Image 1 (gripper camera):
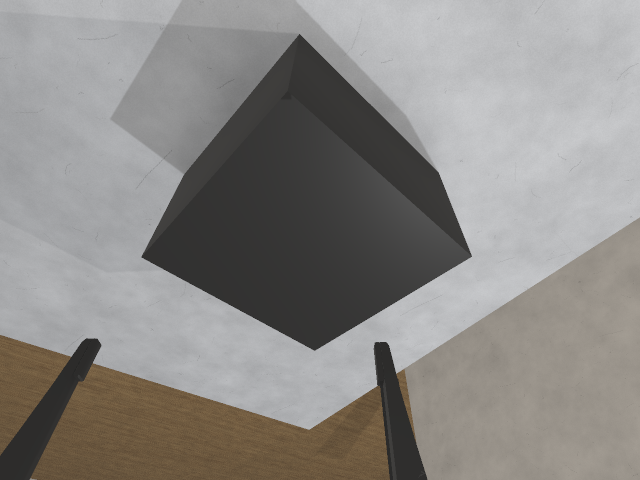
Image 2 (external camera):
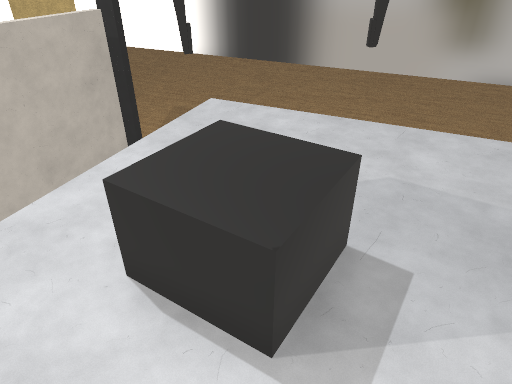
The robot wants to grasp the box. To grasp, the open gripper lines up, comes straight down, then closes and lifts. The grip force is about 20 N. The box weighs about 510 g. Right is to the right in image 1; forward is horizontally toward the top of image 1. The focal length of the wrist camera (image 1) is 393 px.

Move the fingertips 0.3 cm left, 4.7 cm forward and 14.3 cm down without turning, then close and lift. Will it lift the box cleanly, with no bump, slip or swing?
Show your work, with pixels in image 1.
Open fingertips: [176, 70] and [352, 71]
Their height above the table: 4.9 cm
Way in: clear.
The fingers overlap it by 4.8 cm from their tips.
They meet a corner or a slope.
That's too steep for friction to hold.
Answer: No.

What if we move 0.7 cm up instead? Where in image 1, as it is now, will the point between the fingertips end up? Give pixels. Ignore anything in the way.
[233, 360]

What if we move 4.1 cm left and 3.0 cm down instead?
[149, 279]
